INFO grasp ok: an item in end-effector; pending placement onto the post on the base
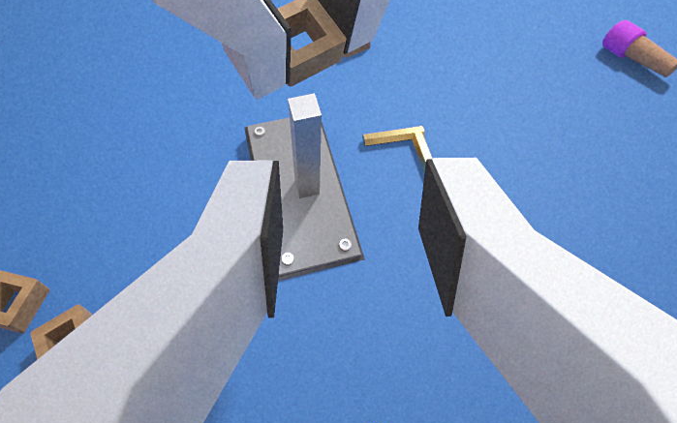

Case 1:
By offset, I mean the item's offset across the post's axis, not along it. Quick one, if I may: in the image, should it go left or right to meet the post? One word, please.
right
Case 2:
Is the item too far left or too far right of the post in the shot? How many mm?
Left, 0.8 mm
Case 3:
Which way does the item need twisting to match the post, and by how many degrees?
Clockwise, 19°
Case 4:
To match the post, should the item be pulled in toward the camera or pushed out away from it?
Pulled in
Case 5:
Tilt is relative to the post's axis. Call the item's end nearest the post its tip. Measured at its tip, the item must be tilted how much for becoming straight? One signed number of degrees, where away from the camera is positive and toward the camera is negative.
-10°
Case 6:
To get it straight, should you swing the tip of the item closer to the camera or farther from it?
closer
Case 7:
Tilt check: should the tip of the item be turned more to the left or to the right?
right
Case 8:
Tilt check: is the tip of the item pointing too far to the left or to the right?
left
